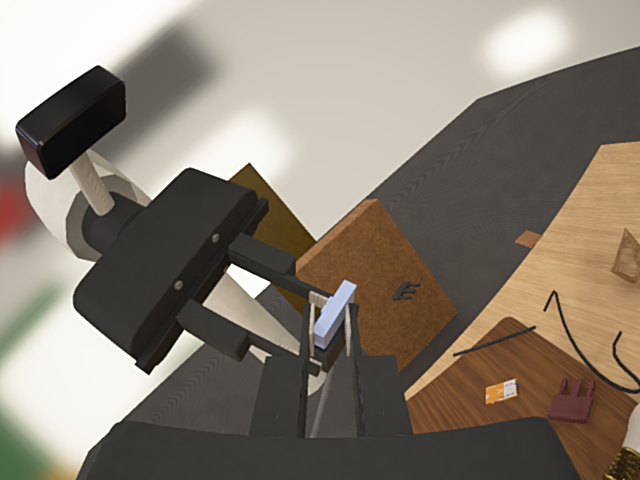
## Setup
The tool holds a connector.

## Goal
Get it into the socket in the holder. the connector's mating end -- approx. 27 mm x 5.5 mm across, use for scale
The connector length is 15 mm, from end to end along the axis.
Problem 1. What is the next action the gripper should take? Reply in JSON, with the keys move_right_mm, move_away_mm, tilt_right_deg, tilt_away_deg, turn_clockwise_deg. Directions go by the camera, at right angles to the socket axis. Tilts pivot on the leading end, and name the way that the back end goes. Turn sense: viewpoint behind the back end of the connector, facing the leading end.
{"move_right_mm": 0.0, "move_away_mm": 0.0, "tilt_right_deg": 0, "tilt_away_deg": 0, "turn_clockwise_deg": 0}
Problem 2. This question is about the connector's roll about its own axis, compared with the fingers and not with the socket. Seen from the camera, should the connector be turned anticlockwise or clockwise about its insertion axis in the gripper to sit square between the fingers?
Anticlockwise
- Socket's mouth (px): [334, 325]
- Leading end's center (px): [334, 323]
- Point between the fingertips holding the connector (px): [329, 314]
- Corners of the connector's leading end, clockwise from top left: [343, 298], [353, 303], [324, 349], [314, 344]
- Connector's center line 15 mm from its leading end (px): [334, 307]
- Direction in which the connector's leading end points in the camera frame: [0.02, 0.62, 0.78]
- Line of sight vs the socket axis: 26 degrees
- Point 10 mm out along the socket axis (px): [334, 315]
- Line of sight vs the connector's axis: 26 degrees
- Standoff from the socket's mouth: 2.7 mm
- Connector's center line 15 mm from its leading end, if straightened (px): [334, 307]
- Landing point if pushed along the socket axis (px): [334, 325]
